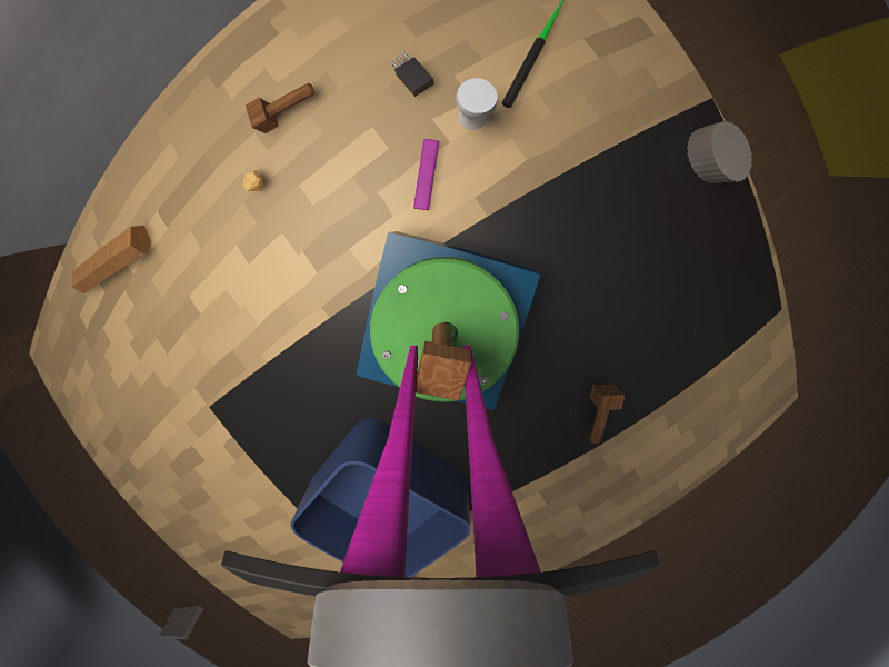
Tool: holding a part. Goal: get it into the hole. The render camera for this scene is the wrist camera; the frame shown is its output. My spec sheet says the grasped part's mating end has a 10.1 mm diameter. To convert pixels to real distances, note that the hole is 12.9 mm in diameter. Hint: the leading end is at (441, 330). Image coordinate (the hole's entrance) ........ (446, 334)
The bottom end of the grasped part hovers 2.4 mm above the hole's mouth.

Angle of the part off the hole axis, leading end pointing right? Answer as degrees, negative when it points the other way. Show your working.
Leading end at (441, 330)
30 mm back along its center line: (441, 358)
If it were straight, that would be at (440, 348)
The difference has a component of 1.5 px right
At about 2.14 px/mm, that's 1.5 / 2.14 = 0.7 mm
Its tail end leans asin(0.7 / 30) = 1° that way, so its leading end points left
Answer: -1
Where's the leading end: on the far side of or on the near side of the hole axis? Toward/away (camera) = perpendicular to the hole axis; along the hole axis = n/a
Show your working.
Leading end at (441, 330), hole at (446, 334)
Gap along the axis ≈ 2.4 mm
Pushed straight in, it lands at (441, 329)
Its miss has a component of 4.6 px to the near side
Scale that way ≈ 1.74 px/mm
Offset = 4.6 / 1.74 = 2.6 mm
Answer: Near side
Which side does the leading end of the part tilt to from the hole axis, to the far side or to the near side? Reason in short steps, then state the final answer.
Leading end at (441, 330)
30 mm back along its center line: (441, 358)
If it were straight, that would be at (440, 348)
The difference has a component of 9.3 px to the far side
At about 2.01 px/mm, that's 9.3 / 2.01 = 4.6 mm
Its tail end leans asin(4.6 / 30) = 9° that way, so its leading end points to the near side
Answer: Near side
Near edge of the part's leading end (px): (441, 324)
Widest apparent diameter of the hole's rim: 23 px
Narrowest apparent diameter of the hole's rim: 22 px
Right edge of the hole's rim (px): (457, 334)
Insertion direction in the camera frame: [0.02, -0.28, 0.96]
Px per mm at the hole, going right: 1.8
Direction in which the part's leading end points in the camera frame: [0.00, -0.43, 0.90]
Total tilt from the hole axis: 9°
